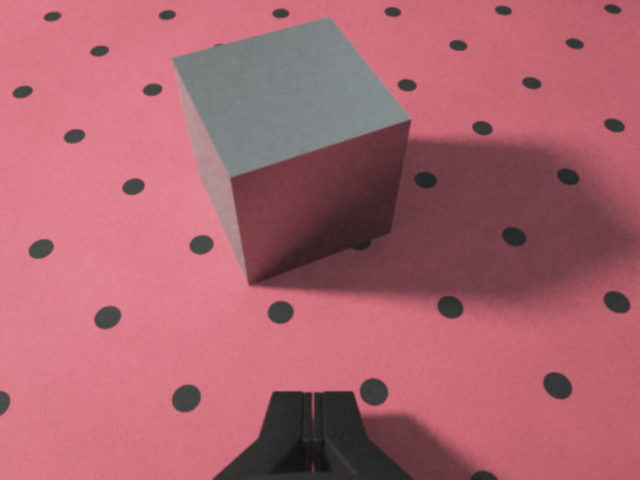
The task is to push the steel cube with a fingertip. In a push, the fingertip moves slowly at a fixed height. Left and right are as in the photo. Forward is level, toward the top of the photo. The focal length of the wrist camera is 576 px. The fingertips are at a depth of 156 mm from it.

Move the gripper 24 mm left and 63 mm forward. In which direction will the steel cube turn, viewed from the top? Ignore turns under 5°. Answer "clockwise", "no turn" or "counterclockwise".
clockwise

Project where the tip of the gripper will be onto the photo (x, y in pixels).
(243, 223)

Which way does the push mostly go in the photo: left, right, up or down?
up

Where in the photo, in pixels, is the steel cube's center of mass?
(289, 151)

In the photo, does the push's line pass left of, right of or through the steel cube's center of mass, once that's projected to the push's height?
Left of it

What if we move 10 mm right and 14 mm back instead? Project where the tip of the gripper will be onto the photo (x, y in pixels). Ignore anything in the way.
(351, 465)

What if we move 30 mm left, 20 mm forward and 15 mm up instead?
(201, 316)

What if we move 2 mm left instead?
(306, 409)

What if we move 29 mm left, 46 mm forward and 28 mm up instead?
(209, 212)

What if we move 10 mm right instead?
(351, 410)
